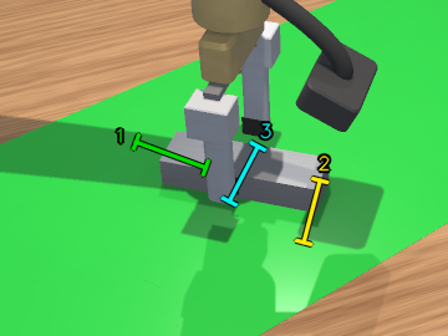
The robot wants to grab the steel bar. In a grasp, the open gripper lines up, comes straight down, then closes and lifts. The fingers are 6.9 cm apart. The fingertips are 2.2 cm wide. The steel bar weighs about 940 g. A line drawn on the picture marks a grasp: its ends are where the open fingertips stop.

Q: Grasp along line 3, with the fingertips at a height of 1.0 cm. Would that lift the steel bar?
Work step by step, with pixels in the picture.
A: Open fingertips: [229, 201] and [258, 146]
Way in: clear.
The fingers overlap it by 1.4 cm from their tips.
Width at the pads: 3.8 cm
Once gripped, the pads press on it head-on.
Weight: about 940 g
Center of mass: [244, 170], 0.1 cm horizontally from the middle of where it's gripped
The pads can hold that.
Answer: Yes
